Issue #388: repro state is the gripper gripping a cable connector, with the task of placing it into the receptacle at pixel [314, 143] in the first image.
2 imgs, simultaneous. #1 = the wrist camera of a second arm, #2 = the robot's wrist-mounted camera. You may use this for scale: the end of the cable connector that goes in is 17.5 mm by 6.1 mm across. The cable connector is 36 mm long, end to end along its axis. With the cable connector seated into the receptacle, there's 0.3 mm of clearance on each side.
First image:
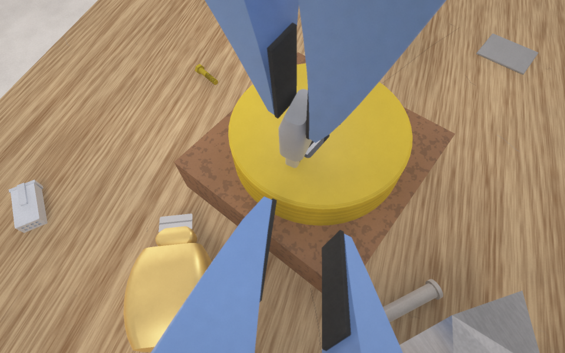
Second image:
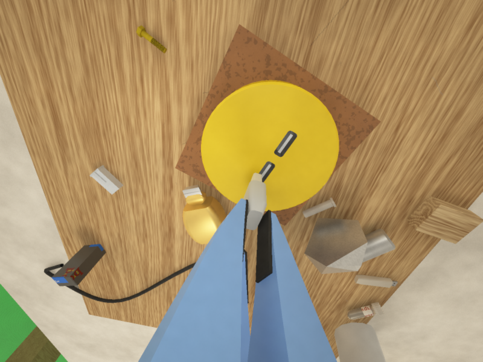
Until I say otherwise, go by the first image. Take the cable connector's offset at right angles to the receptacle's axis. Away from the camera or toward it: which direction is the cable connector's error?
Toward the camera.
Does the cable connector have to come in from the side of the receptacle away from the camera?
No
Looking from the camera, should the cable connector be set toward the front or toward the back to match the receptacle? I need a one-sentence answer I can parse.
It should be set toward the back.
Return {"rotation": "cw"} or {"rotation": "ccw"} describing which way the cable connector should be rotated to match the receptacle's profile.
{"rotation": "cw"}
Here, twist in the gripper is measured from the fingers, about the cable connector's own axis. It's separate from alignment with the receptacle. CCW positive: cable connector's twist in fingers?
+13°
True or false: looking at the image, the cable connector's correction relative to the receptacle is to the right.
True
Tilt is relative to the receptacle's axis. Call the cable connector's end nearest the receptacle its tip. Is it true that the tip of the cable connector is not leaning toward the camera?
Yes
